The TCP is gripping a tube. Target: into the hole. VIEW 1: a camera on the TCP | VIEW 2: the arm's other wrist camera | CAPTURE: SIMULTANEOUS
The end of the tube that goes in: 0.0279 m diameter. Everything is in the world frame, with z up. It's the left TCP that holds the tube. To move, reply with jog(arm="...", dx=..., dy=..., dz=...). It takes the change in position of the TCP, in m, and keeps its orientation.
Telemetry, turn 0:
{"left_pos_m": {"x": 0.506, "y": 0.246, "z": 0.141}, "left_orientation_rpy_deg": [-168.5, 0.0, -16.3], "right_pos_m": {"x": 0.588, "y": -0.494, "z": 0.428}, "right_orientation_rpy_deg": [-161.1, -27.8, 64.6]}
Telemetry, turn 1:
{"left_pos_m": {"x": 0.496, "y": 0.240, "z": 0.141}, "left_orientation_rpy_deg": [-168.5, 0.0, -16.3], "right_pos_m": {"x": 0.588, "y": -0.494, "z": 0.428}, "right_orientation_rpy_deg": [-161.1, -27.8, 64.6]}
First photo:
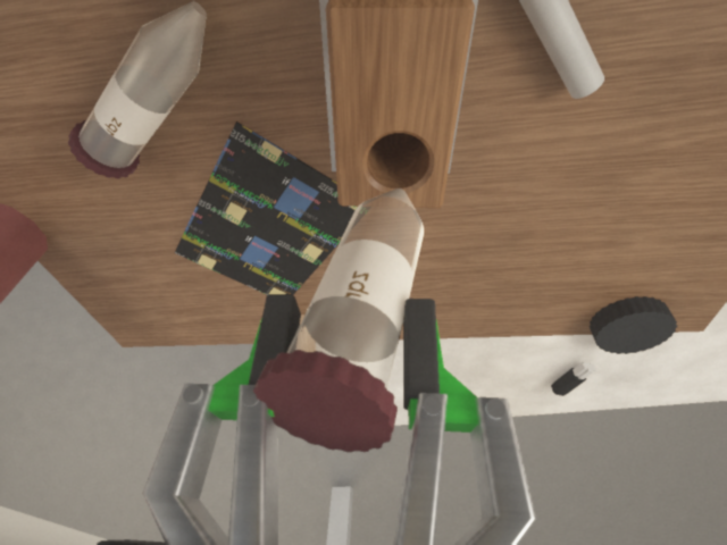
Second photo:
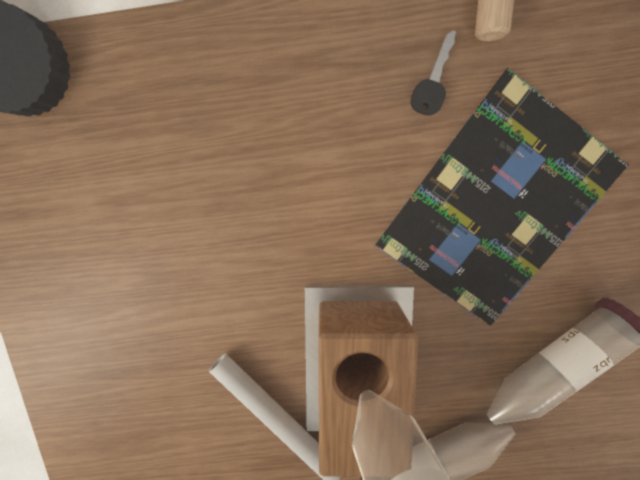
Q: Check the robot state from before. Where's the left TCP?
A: {"x": 0.496, "y": 0.240, "z": 0.141}
